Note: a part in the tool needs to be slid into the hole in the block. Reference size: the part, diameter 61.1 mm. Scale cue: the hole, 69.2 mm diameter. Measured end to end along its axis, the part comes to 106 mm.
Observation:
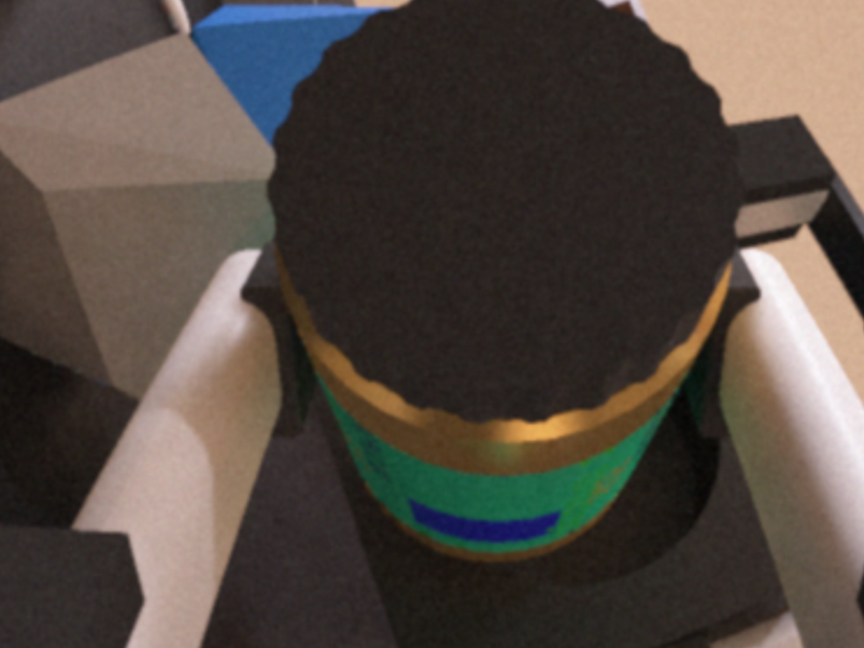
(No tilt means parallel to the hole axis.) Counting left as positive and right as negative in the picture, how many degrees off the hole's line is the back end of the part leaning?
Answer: -2°

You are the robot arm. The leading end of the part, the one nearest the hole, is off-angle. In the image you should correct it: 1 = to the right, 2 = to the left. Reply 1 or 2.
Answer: 1

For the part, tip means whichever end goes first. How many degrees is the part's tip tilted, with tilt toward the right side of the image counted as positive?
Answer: -2°

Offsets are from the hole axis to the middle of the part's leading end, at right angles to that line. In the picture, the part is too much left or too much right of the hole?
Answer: Too much left

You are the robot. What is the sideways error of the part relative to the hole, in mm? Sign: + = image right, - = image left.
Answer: -16 mm

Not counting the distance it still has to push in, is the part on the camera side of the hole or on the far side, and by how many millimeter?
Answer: On the camera side, 2 mm.

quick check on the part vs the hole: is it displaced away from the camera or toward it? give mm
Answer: toward the camera, 2 mm

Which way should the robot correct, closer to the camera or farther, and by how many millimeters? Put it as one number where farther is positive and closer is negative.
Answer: +2 mm

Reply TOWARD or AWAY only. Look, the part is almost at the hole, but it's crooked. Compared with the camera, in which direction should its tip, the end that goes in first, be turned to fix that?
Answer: TOWARD
